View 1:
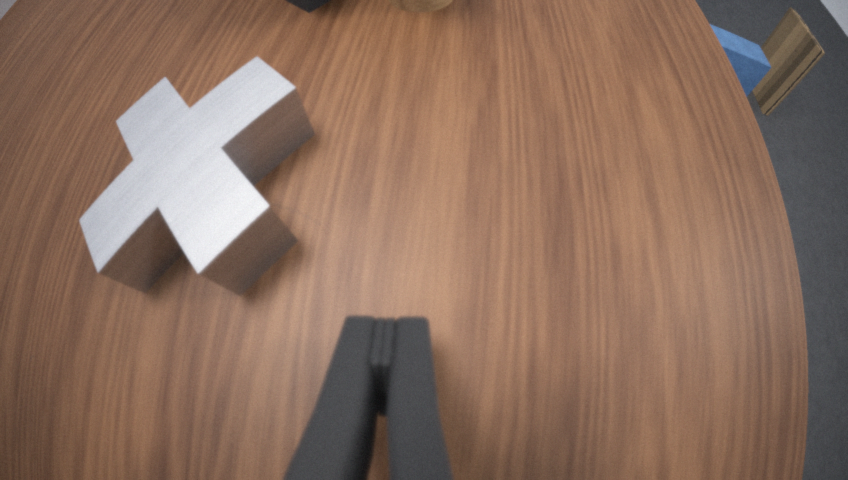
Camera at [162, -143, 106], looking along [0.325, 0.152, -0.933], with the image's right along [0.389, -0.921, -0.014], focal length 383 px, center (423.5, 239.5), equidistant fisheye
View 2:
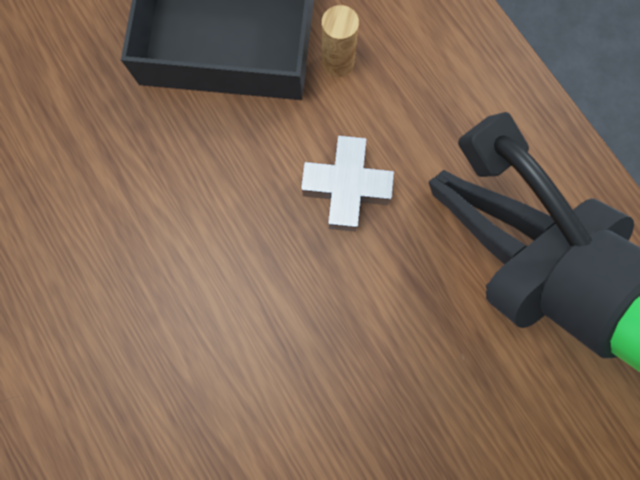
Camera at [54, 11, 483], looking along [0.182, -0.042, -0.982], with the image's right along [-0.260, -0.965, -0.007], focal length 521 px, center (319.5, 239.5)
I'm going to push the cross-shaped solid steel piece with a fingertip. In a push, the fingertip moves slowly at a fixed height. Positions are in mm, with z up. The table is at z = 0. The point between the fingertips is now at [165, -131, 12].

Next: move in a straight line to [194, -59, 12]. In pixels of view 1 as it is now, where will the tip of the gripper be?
[227, 166]

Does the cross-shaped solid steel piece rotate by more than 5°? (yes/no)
yes
